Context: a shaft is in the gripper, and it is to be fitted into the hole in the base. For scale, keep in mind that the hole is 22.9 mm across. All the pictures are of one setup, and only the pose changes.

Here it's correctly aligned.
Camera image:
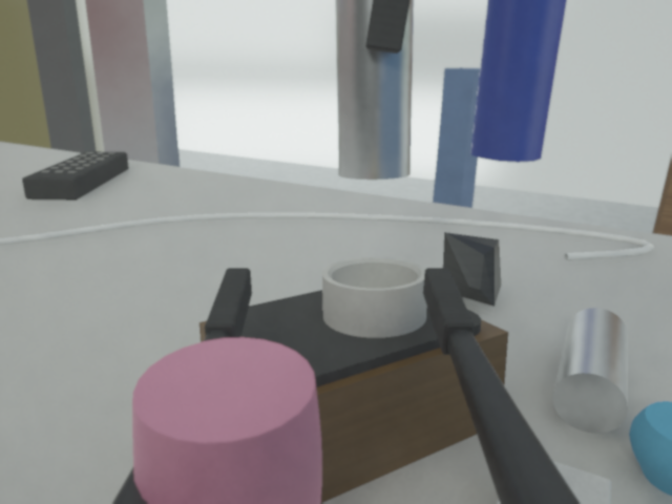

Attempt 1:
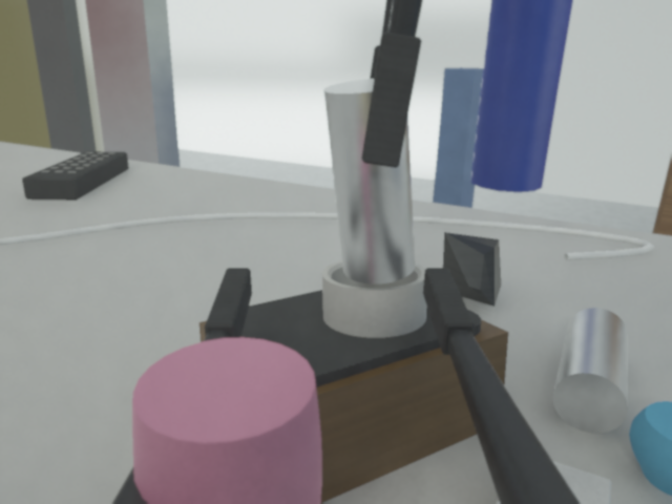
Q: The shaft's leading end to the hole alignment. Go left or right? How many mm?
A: 1.1 mm left

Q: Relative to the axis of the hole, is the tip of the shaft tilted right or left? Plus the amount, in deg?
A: 4° right

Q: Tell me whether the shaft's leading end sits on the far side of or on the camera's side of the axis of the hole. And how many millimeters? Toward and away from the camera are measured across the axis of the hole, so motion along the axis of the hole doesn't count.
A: 5.8 mm to the camera's side

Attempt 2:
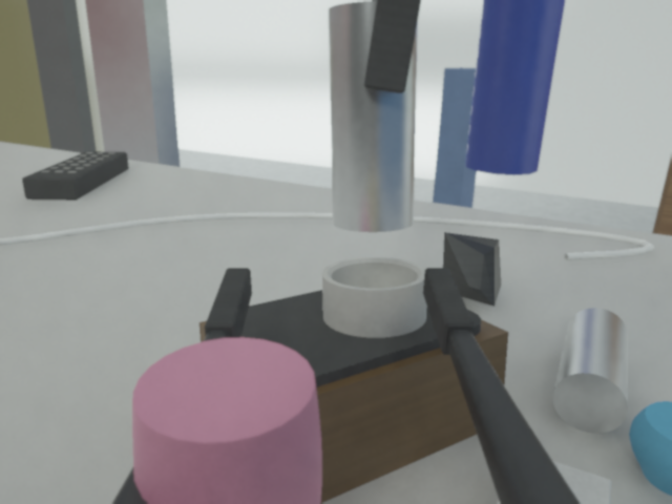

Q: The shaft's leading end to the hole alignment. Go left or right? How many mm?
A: 0.4 mm right

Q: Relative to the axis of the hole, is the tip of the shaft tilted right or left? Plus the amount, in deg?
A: 0°

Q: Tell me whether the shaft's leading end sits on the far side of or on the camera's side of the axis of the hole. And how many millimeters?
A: 16.8 mm to the camera's side

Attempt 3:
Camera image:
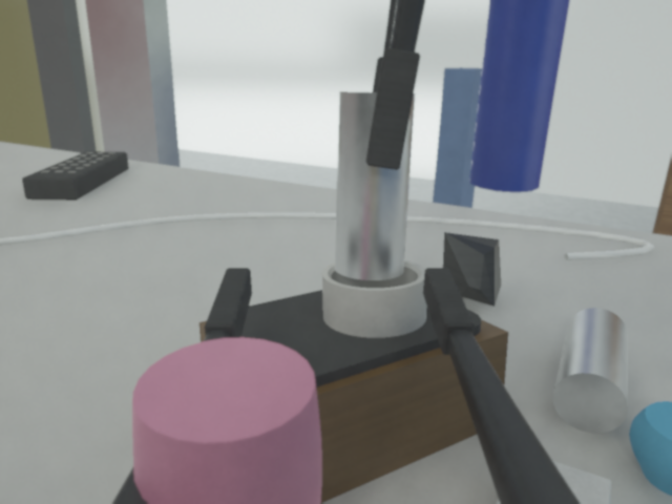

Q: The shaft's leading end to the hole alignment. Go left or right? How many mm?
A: 1.4 mm right

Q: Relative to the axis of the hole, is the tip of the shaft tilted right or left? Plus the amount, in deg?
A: 3° left

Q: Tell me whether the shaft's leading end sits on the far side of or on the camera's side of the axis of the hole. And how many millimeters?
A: 1.2 mm to the camera's side

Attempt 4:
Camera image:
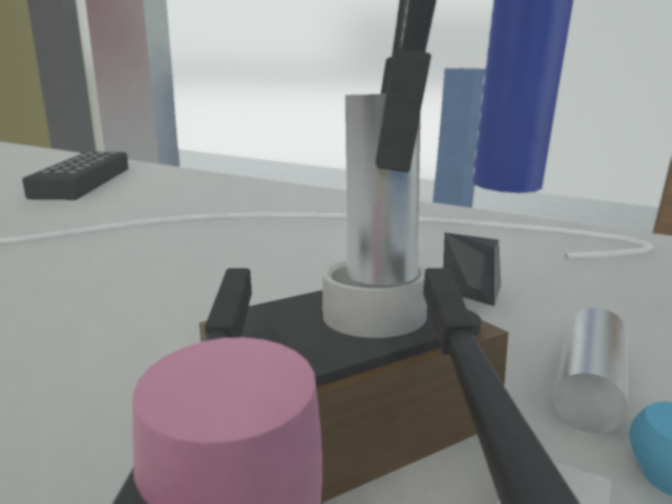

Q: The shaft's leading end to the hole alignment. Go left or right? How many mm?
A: 2.0 mm left

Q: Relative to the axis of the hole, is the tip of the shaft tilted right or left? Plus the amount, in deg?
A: 0°

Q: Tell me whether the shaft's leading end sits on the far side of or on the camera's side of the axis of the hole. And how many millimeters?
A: 3.7 mm to the camera's side

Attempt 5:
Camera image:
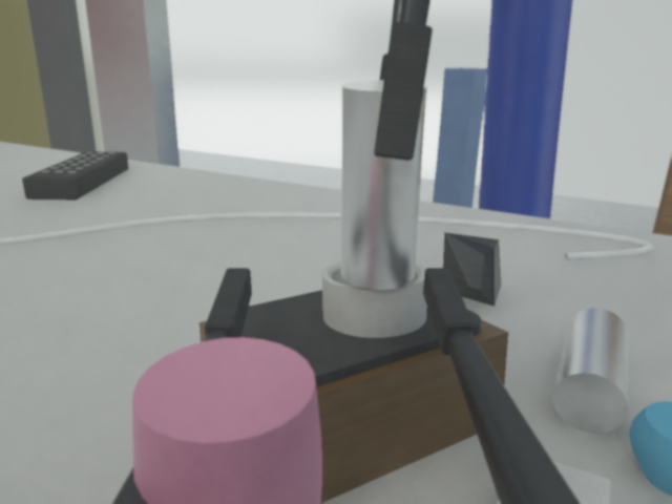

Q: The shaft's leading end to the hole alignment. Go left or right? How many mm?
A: 0.8 mm left

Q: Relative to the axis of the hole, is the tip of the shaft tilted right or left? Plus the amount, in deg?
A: 2° left

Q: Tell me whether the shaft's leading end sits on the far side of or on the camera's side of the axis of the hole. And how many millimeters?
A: 9.2 mm to the camera's side
